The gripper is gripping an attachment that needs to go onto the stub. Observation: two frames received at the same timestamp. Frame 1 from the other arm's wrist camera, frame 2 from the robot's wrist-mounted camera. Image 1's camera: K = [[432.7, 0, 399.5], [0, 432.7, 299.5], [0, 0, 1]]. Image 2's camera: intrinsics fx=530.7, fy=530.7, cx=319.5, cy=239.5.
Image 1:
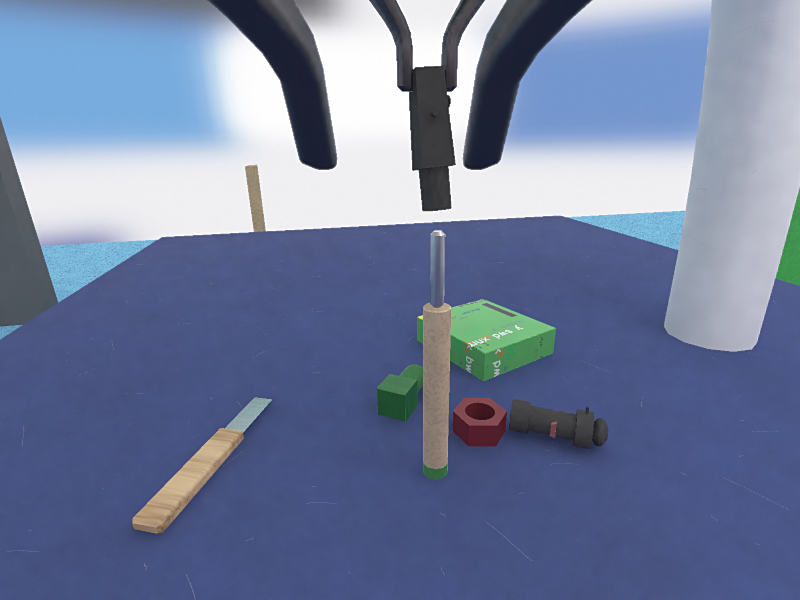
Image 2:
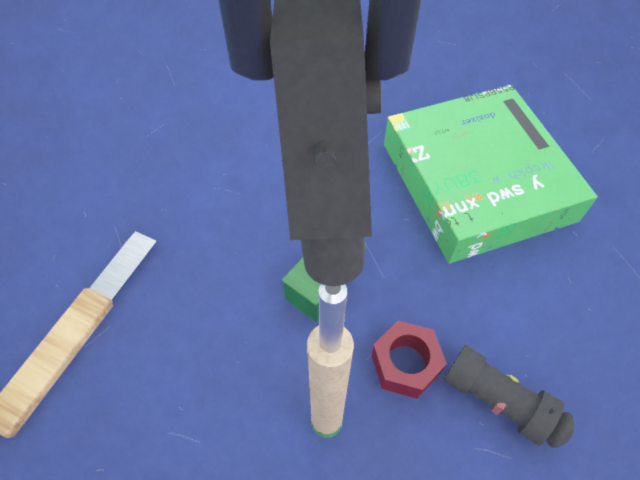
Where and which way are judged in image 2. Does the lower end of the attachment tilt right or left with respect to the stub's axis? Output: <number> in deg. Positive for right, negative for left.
3.9
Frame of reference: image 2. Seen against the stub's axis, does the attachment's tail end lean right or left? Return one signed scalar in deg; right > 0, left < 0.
-3.9
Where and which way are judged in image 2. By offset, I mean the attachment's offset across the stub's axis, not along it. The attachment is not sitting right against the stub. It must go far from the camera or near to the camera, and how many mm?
Near to the camera, by 2.0 mm.
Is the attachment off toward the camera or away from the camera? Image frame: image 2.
away from the camera
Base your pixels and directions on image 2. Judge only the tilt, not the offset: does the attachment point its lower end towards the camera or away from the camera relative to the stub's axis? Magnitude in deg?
6.6 deg towards
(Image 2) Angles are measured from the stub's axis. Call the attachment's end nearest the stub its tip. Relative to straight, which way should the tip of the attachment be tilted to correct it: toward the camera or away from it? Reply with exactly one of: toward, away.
away
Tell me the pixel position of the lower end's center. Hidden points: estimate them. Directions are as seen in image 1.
[437, 210]
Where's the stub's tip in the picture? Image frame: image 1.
[437, 231]
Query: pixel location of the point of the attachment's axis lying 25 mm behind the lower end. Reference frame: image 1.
[432, 157]
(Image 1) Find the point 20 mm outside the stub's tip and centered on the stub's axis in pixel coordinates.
[438, 190]
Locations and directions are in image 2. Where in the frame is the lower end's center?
[334, 261]
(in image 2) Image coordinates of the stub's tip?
[333, 287]
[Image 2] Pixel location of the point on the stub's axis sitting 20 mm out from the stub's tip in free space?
[334, 248]
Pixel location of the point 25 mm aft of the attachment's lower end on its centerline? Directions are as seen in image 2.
[329, 190]
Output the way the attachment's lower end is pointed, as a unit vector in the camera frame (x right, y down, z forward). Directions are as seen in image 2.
[0.06, 0.62, 0.78]
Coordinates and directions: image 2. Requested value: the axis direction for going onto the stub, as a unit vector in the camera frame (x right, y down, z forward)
[0.00, 0.52, 0.85]
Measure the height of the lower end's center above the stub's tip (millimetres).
10.2
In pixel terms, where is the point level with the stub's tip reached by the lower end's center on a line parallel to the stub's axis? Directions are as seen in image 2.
[333, 280]
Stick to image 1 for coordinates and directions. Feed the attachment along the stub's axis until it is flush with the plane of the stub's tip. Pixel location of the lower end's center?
[436, 230]
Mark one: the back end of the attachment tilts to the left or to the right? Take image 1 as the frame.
left
